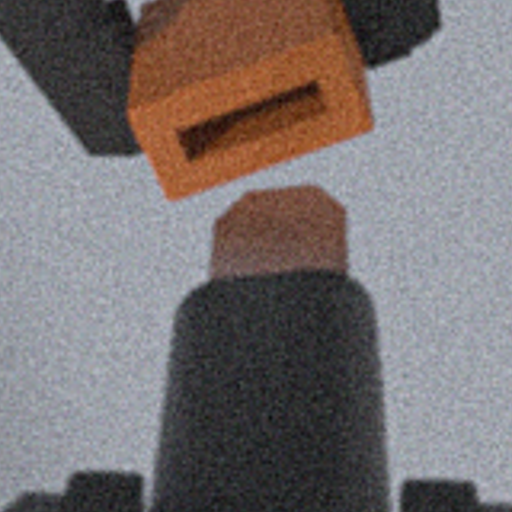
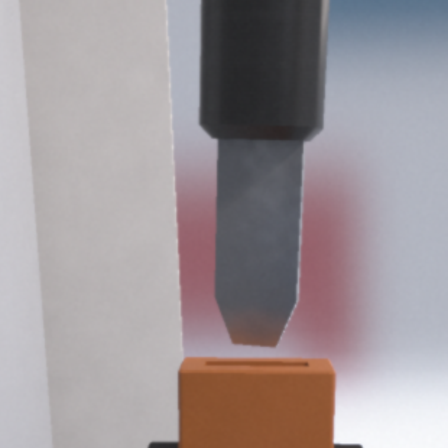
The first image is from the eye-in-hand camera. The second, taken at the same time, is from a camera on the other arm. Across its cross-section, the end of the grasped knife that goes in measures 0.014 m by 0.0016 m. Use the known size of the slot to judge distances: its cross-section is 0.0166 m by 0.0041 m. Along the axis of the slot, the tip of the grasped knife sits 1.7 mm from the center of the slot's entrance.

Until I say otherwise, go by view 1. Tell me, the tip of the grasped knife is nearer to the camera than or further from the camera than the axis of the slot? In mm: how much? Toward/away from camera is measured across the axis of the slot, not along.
Further, 7.5 mm
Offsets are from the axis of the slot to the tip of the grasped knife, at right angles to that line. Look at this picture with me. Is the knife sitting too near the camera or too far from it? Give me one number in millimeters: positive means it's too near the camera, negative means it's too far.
-7.5 mm
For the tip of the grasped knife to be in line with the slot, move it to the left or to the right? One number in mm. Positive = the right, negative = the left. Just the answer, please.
-2.9
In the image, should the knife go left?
Yes
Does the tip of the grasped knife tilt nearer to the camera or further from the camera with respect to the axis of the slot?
Further
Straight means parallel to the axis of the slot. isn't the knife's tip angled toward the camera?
no
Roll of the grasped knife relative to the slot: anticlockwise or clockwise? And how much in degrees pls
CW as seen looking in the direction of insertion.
Clockwise, 14°
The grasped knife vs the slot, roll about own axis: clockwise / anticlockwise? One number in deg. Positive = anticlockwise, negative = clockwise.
-14
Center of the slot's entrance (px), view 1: x=251, y=121
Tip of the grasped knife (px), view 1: x=281, y=190
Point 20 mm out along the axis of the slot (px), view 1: x=254, y=204
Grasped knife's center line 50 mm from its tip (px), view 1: x=275, y=424
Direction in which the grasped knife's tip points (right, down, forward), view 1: [0.01, -0.48, 0.88]
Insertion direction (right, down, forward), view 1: [-0.03, -0.51, 0.86]
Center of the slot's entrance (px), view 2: x=256, y=363
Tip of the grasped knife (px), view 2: x=254, y=345
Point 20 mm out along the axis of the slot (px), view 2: x=258, y=237
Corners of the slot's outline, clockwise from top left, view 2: x=205, y=360, x=307, y=361, x=309, y=366, x=204, y=365
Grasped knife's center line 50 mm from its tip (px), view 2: x=264, y=28
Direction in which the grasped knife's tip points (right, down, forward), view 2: [-0.03, 0.97, 0.26]
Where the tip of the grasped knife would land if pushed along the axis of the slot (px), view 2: x=254, y=355
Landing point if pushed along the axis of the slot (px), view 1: x=281, y=183
